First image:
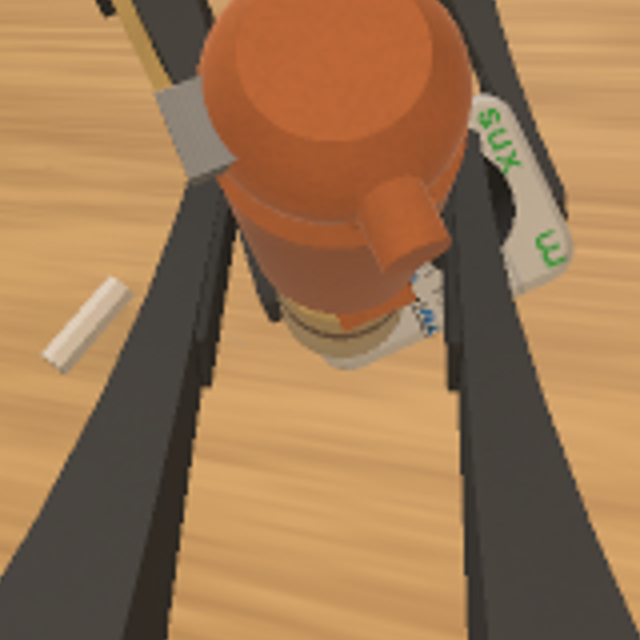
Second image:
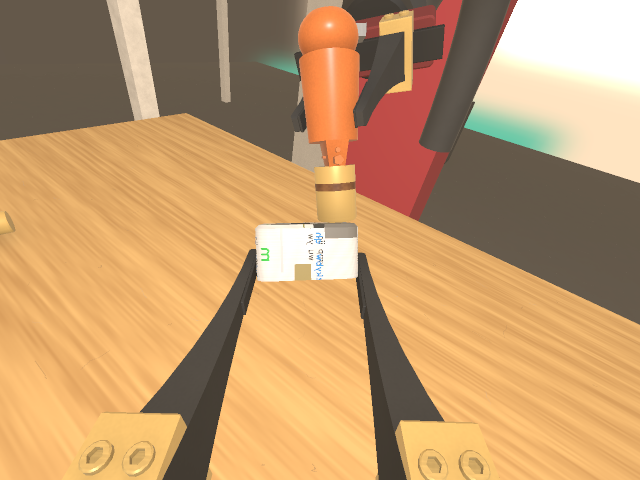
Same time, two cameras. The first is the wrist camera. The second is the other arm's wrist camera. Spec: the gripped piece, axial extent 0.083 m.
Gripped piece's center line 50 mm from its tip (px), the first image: (338, 184)

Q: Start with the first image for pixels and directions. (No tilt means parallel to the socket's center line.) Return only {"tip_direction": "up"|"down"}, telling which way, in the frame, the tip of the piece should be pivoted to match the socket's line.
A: {"tip_direction": "up"}
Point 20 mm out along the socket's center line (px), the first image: (468, 187)

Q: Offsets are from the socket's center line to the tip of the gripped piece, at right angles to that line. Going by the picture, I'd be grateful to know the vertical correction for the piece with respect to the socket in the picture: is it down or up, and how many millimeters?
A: Up, 14 mm

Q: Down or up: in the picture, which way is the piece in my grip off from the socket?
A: down
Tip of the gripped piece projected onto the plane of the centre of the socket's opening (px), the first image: (342, 298)
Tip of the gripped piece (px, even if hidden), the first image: (342, 297)
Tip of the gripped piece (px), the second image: (336, 218)
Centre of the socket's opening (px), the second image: (292, 223)
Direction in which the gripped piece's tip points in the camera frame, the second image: [0.06, 0.96, 0.26]
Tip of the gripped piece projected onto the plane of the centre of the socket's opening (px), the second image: (337, 222)
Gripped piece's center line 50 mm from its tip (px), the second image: (331, 105)

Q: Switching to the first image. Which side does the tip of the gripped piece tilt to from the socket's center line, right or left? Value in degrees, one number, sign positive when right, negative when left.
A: 0.6

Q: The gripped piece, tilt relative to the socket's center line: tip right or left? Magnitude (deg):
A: Right, 0.6°

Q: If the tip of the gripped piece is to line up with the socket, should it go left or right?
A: Right
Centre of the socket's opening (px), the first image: (454, 207)
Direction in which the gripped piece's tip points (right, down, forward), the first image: [-0.03, 0.39, 0.92]
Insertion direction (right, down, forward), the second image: [0.02, 1.00, 0.09]
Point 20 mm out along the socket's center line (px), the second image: (290, 179)

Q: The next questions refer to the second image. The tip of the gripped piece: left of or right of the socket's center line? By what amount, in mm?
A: Right, 21 mm

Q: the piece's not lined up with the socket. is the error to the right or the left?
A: to the right
